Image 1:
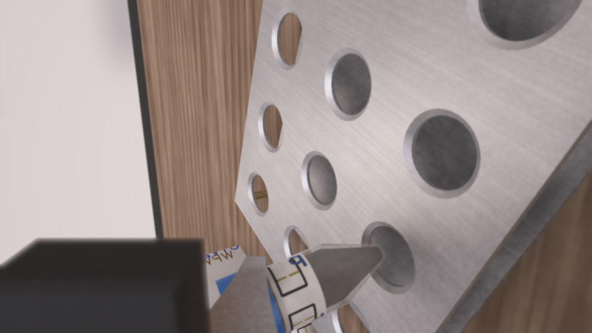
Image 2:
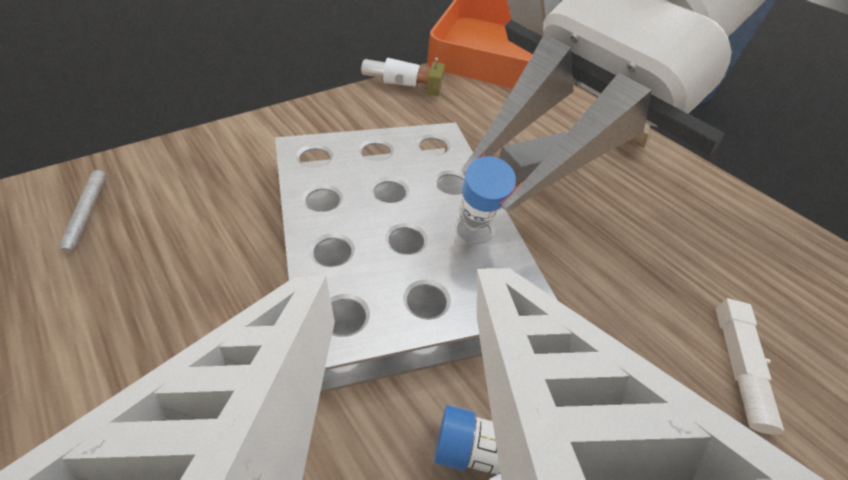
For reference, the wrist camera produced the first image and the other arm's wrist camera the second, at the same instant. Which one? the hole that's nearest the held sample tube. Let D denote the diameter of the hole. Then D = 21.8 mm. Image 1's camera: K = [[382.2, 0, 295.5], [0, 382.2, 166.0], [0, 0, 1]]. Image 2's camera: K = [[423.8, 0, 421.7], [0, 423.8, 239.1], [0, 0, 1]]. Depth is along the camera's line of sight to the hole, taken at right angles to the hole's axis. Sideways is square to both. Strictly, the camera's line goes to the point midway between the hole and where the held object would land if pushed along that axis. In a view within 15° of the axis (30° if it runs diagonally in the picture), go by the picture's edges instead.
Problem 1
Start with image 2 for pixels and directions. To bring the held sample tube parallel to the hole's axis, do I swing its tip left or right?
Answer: right
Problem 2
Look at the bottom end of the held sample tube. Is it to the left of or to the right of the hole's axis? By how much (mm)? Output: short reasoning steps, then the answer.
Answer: Tip at [471, 226], hole at [474, 228]
Gap along the axis ≈ 0.9 mm
Pushed straight in, it lands at [470, 227]
Its miss has a component of 3.8 px left
Scale that way ≈ 1.6 px/mm
Offset = 3.8 / 1.6 = 2.4 mm
=> 2.4 mm left
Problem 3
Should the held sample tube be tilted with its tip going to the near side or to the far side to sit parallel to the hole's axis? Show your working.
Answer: Tip at [471, 226]
50 mm back along its center line: [488, 183]
If it were straight, that would be at [487, 163]
The difference has a component of 16.3 px to the near side
At about 1.18 px/mm, that's 16.3 / 1.18 = 13.8 mm
Its rear end leans asin(13.8 / 50) = 16° that way, so its tip points to the far side
=> near side
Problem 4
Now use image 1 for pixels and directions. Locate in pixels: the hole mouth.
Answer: [386, 257]
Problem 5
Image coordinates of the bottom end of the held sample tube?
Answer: [380, 251]
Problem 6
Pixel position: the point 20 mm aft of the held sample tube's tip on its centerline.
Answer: [330, 274]
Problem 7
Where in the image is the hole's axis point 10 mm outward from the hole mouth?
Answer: [364, 265]
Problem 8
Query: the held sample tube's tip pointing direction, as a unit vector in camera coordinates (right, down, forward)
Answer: [0.91, -0.32, 0.28]
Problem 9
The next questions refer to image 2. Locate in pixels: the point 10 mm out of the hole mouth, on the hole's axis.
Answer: [477, 217]
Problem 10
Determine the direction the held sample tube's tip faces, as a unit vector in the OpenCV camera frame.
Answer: [-0.08, 0.42, 0.90]
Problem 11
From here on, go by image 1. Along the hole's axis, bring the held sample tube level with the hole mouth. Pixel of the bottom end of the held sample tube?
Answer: [382, 251]
